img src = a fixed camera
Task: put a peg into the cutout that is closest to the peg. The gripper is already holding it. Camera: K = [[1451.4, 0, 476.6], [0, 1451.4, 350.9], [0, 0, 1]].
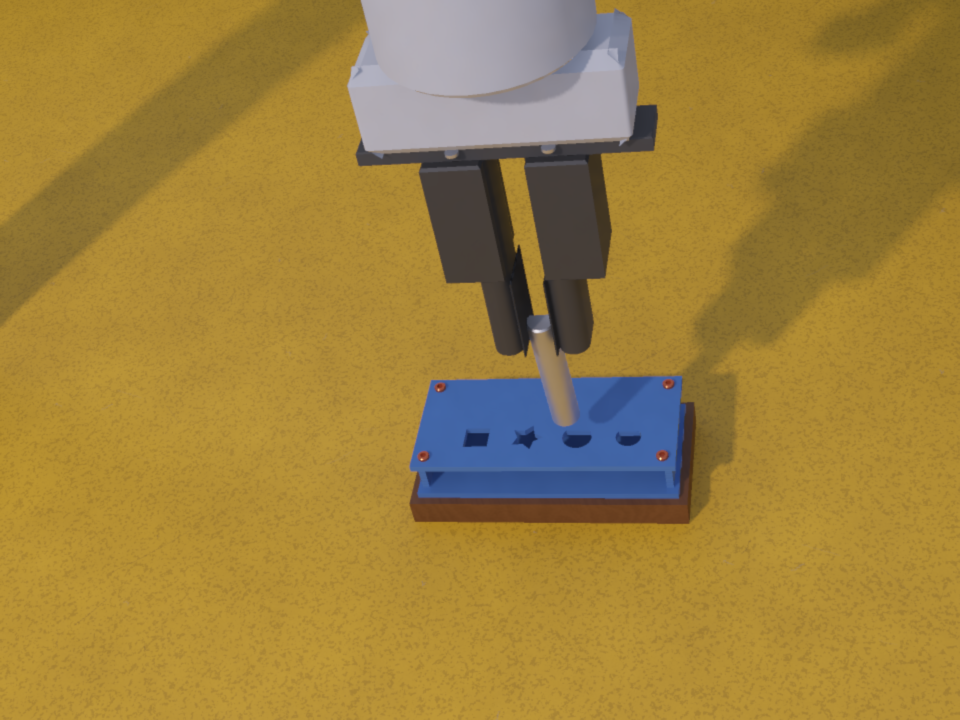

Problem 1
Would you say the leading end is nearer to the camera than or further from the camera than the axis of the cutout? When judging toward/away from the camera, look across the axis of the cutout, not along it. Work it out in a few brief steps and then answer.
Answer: Leading end at (566, 416), cutout at (576, 436)
Gap along the axis ≈ 17.3 mm
Pushed straight in, it lands at (571, 444)
Its miss has a component of 6.2 px nearer to the camera
Scale that way ≈ 1.7 px/mm
Offset = 6.2 / 1.7 = 3.6 mm
So: nearer
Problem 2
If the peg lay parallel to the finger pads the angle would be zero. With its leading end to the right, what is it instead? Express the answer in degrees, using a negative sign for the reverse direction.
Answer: 2
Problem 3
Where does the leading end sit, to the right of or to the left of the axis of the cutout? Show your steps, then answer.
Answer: Leading end at (566, 416), cutout at (576, 436)
Gap along the axis ≈ 17.3 mm
Pushed straight in, it lands at (571, 444)
Its miss has a component of 6.4 px to the left
Scale that way ≈ 2.34 px/mm
Offset = 6.4 / 2.34 = 2.7 mm
So: left
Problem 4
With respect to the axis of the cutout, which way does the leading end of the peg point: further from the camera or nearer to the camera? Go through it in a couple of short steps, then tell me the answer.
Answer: If it were straight, the peg would be seen about 45° from end-on
It's seen about 40° from end-on
Its upper end leans 45 - 40 = 5° nearer to the camera, so its leading end points further from the camera
So: further
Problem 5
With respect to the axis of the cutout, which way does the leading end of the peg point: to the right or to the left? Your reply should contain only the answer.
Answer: right
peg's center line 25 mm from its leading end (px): (555, 377)
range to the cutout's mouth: 62.4 cm
